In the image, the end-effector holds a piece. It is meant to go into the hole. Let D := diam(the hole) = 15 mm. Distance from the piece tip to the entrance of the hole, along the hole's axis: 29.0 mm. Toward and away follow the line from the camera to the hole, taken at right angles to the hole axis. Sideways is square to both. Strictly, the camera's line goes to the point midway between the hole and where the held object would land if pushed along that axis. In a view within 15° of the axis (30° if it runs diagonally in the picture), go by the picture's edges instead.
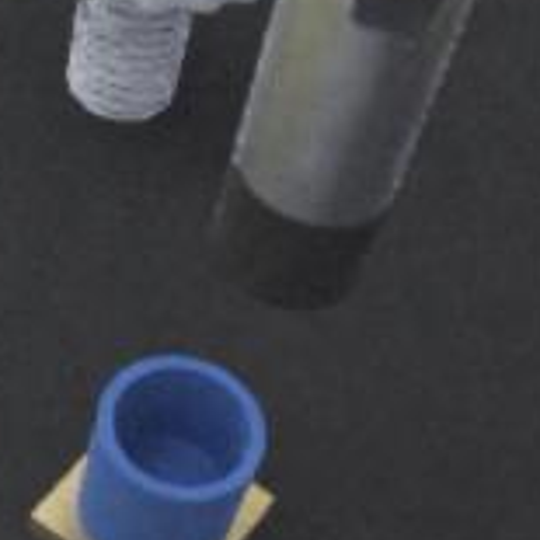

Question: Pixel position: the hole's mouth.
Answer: [182, 426]
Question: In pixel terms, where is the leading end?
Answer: [285, 250]
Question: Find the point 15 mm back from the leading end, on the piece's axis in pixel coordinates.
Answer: [325, 138]
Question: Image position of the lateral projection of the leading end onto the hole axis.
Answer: [239, 251]
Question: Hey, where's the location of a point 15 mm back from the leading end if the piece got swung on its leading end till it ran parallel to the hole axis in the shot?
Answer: [325, 138]
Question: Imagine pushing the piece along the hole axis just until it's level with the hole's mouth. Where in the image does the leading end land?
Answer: [222, 424]
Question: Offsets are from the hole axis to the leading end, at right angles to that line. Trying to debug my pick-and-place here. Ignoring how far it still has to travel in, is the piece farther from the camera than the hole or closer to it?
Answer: Farther
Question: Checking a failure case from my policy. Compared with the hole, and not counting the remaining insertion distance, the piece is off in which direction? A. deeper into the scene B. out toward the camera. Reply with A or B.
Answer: A
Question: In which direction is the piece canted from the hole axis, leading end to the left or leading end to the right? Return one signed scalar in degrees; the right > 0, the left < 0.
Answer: -0.1
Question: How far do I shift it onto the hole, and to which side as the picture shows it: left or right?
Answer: 4.0 mm to the left
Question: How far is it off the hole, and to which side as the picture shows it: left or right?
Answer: 4.0 mm to the right
